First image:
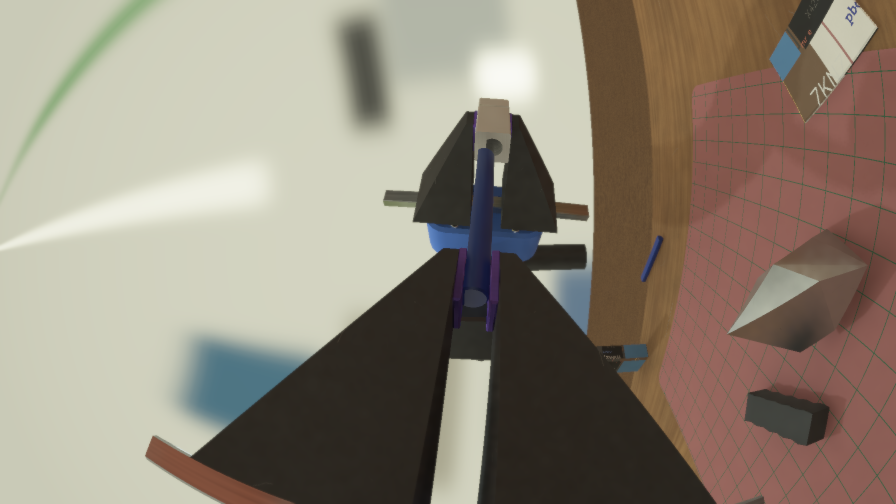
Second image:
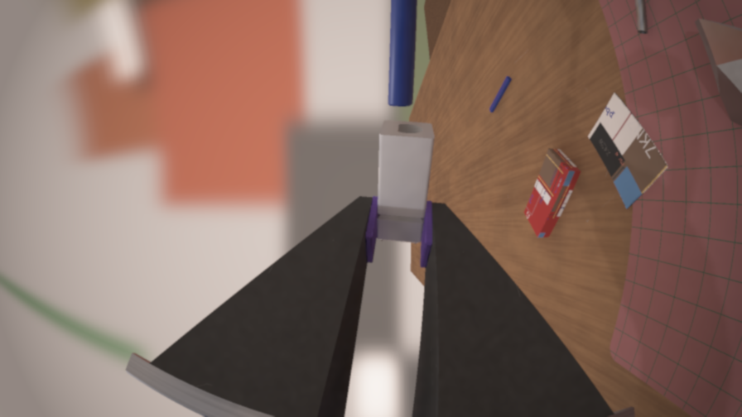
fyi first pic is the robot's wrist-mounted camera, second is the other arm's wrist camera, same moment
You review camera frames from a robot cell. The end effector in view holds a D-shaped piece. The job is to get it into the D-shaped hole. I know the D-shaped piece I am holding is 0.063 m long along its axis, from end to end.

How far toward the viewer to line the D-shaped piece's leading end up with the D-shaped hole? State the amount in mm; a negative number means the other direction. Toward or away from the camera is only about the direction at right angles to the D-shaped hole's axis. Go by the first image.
0.2
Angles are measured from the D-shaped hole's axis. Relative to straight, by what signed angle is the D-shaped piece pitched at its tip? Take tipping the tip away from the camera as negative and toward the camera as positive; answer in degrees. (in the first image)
-4°
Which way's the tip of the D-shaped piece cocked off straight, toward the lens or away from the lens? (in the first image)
Away
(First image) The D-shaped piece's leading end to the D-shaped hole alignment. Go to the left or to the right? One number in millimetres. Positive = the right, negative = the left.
2.8
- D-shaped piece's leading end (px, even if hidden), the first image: [484, 156]
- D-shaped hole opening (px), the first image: [492, 147]
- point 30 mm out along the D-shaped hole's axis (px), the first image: [490, 199]
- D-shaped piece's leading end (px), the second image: [397, 104]
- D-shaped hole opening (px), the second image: [407, 128]
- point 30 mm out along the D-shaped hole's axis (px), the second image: [413, 9]
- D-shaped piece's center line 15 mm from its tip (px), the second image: [399, 44]
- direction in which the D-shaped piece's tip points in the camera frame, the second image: [-0.02, 0.87, 0.50]
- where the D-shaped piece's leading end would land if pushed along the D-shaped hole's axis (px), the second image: [396, 127]
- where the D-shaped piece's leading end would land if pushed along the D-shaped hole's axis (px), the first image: [484, 147]
